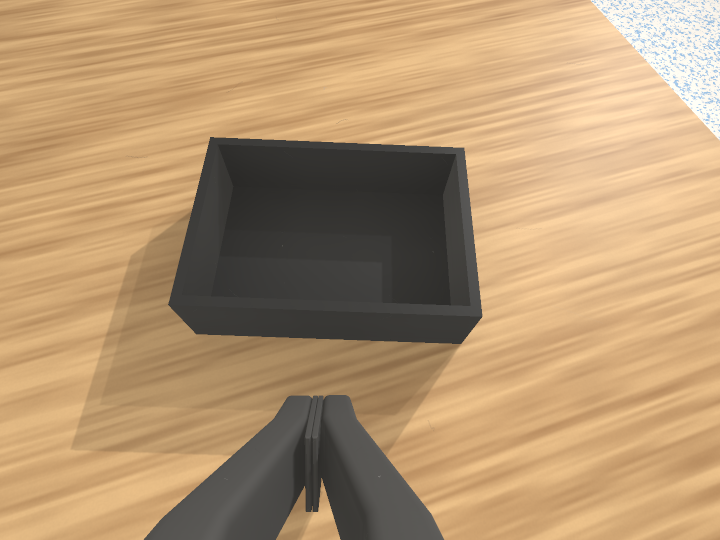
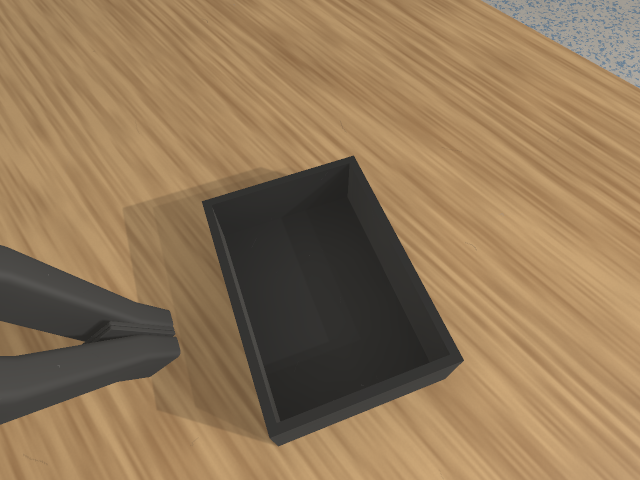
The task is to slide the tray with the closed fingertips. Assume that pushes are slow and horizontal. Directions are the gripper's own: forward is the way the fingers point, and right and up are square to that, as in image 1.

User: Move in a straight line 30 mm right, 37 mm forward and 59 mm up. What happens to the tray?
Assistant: It slides, and turns counterclockwise by about 25° (seen from above).

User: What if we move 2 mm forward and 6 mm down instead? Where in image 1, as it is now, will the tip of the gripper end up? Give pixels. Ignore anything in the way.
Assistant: (317, 439)

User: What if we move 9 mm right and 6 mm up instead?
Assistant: (344, 408)
